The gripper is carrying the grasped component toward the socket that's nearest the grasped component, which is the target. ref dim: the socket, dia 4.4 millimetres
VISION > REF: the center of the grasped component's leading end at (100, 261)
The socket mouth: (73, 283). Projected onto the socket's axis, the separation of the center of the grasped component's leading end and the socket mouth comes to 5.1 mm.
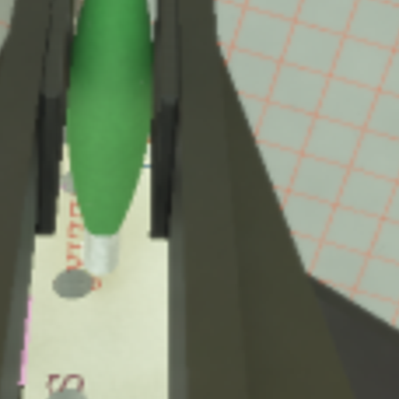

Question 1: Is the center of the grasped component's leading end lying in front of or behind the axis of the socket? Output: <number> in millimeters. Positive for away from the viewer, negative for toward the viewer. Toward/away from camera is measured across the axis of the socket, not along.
-2.5
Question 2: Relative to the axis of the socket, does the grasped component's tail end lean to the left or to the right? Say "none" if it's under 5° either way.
none
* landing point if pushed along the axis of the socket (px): (102, 299)
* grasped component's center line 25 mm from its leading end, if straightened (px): (94, 59)
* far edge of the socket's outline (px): (72, 268)
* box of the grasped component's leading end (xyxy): [82, 248, 119, 275]
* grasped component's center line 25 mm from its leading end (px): (112, 58)
